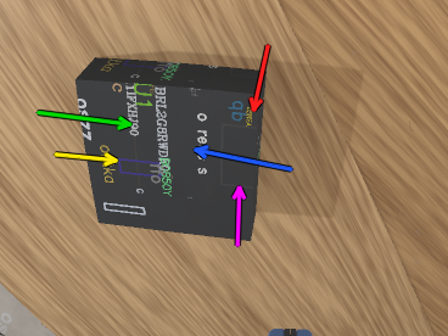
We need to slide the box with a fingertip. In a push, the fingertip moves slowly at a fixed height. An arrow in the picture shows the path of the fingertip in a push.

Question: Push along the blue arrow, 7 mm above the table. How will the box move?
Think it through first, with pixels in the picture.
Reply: The push goes from (290, 169) to (196, 150).
In the picture, it goes mostly left.
The center of mass is at (173, 152). Projected to the push's height, it's at (175, 146).
The push's line passes through the center of mass.
Pushing left, through the center of mass, slides it with almost no turn.
Answer: It slides along with almost no turn.
